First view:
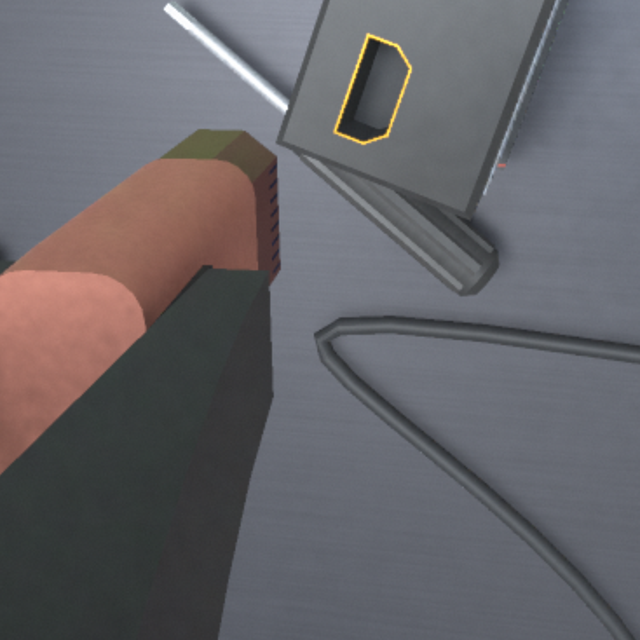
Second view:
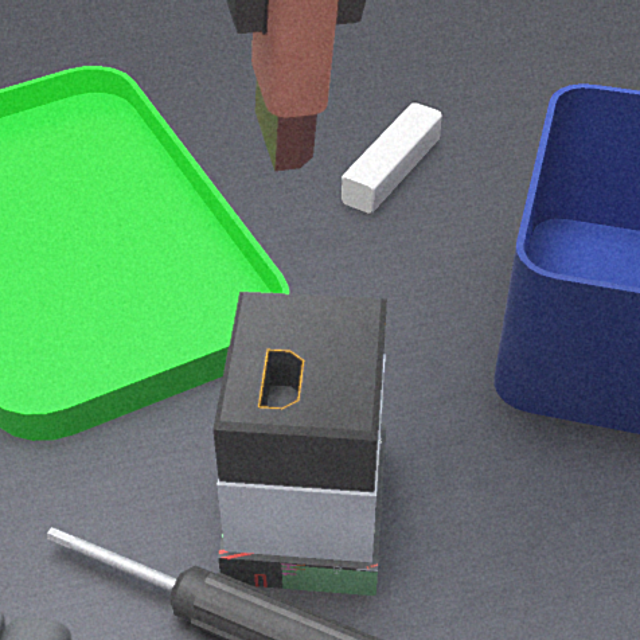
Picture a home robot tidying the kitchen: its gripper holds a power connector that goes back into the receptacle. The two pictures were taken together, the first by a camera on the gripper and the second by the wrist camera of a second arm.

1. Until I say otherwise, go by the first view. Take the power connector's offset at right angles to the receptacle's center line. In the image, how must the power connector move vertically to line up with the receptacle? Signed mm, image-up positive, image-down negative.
+2.9 mm

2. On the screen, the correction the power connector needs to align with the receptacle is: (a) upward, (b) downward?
(a) upward

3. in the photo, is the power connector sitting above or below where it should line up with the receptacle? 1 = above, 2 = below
2

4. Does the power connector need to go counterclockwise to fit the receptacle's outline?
No

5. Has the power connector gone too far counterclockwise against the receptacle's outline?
Yes

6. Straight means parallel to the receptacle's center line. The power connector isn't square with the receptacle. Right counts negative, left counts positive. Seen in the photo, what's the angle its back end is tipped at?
-3°

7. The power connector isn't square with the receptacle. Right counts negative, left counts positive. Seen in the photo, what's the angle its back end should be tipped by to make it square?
3°

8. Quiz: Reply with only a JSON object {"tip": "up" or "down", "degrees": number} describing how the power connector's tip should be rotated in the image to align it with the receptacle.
{"tip": "down", "degrees": 5}

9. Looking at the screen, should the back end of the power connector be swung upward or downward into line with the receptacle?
upward

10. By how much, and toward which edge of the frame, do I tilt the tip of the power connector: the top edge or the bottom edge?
5° toward the bottom edge

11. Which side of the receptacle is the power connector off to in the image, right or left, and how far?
Right, 2.4 mm
